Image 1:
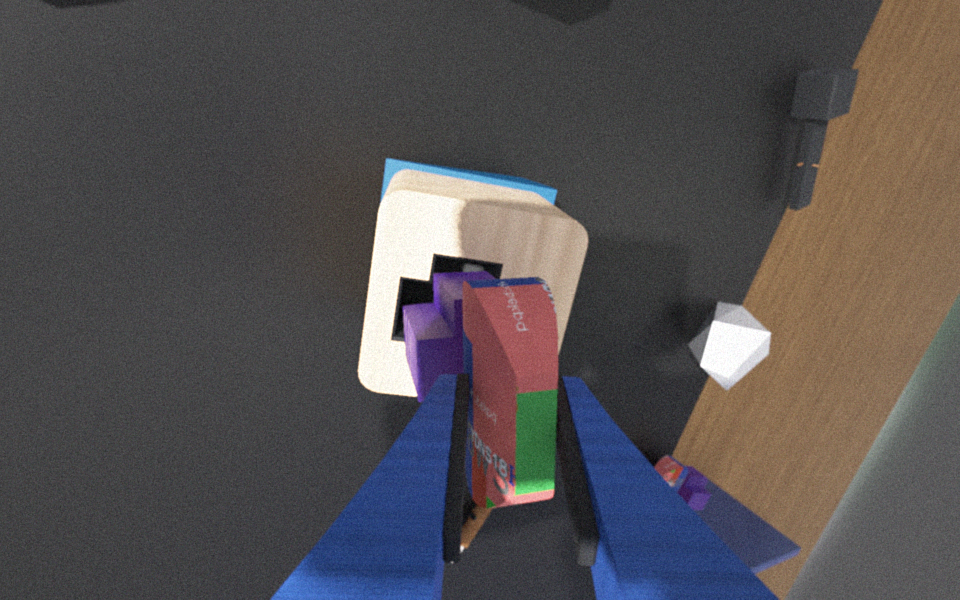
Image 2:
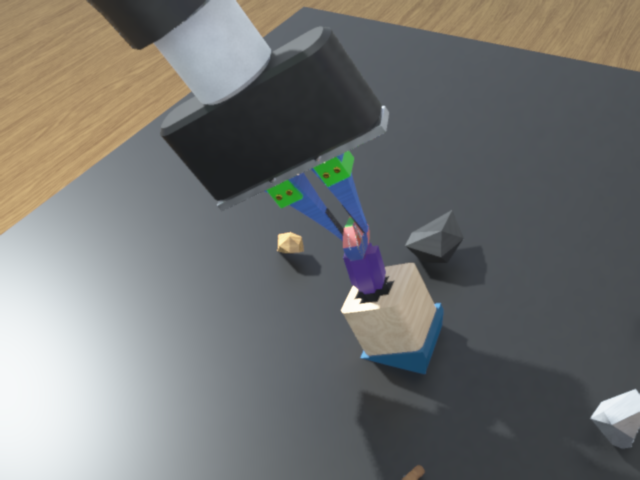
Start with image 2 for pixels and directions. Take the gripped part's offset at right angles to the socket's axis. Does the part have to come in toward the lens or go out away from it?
in

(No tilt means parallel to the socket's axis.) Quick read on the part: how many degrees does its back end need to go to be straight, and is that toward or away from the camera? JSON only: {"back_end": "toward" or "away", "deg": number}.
{"back_end": "toward", "deg": 2}

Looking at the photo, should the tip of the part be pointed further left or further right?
It should be pointed further right.

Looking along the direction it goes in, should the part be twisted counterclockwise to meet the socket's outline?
No.

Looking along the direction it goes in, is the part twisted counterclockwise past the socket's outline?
Yes.
